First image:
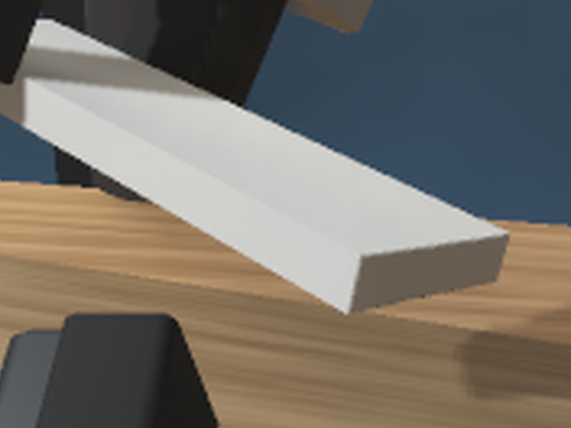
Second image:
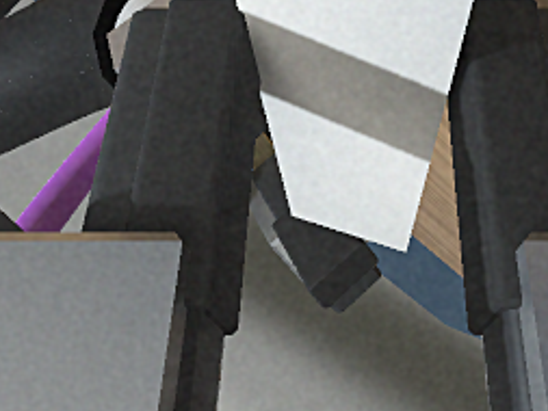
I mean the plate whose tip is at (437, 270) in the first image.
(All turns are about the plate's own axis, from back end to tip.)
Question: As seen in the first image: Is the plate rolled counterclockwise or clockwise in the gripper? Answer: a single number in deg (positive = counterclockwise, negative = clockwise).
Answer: 17

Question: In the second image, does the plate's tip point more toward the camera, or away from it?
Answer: Away

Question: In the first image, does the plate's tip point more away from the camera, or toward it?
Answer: Toward

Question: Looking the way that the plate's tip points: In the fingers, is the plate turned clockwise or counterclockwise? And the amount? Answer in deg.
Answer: 17 degrees clockwise
